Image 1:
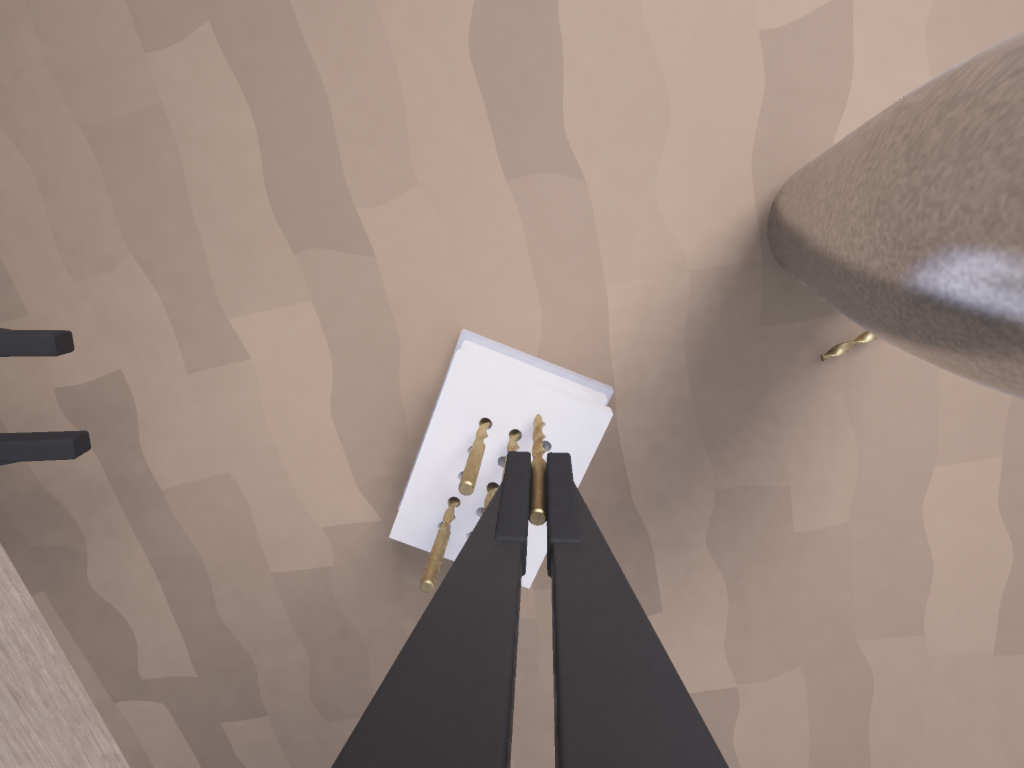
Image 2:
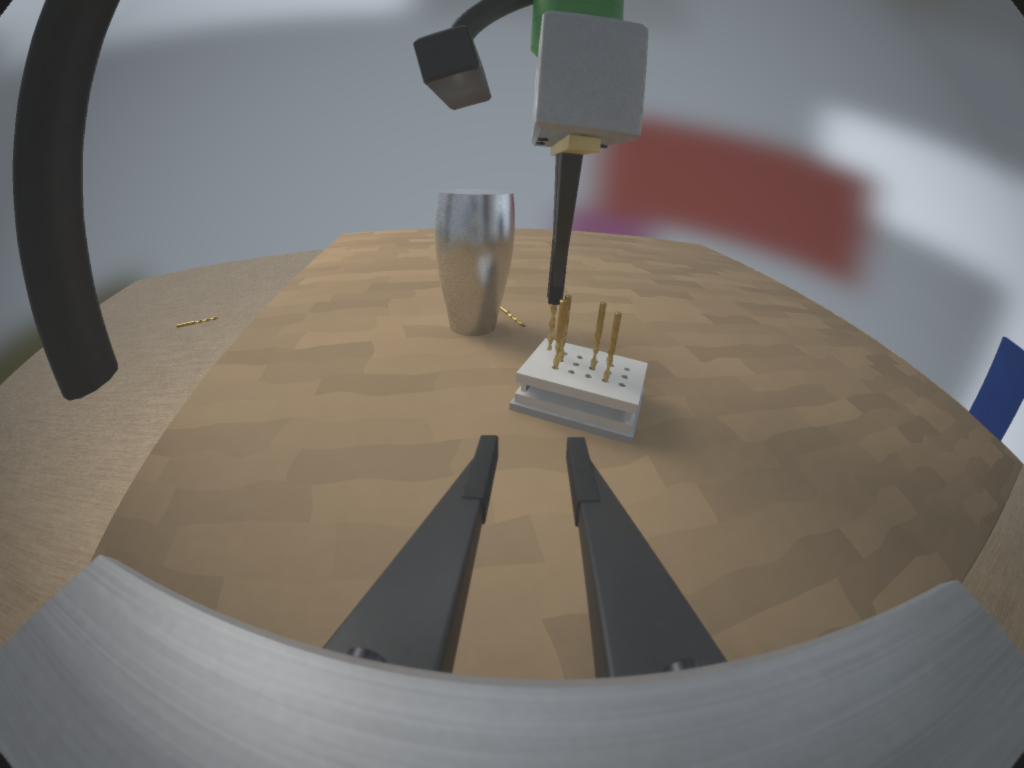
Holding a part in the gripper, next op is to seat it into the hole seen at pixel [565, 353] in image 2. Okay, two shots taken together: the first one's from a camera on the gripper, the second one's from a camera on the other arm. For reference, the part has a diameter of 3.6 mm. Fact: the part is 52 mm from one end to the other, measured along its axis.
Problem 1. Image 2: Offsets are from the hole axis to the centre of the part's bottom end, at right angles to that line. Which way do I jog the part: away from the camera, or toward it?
away
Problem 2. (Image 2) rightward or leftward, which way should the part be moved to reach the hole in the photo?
rightward
